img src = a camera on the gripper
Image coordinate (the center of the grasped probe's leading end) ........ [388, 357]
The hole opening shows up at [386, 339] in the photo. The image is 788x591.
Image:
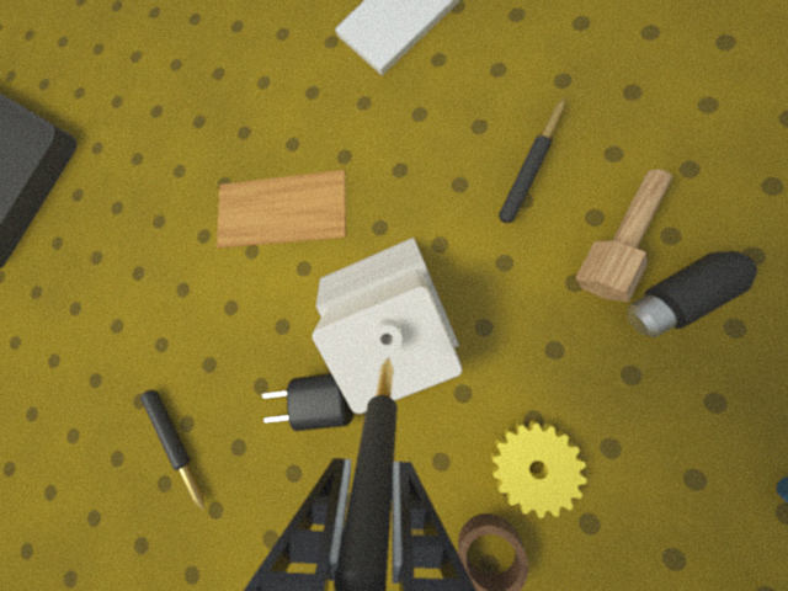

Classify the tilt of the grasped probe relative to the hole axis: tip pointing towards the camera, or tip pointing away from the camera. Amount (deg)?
towards, 4°
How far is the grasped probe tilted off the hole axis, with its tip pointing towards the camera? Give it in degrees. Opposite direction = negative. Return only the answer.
4
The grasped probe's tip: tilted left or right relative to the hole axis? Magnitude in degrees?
right, 3°
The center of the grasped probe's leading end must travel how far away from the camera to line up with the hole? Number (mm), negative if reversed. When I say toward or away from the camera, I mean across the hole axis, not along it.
-0.5
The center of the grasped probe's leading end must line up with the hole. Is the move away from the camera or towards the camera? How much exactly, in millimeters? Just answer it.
towards, 0.5 mm
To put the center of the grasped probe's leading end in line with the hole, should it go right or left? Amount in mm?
left, 0.8 mm
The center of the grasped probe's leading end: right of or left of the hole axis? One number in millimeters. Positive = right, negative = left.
0.8
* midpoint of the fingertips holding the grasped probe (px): [371, 468]
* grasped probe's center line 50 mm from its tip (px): [374, 467]
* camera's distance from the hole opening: 14.6 cm
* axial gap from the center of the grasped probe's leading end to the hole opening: 15.2 mm
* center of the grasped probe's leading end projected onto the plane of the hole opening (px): [388, 340]
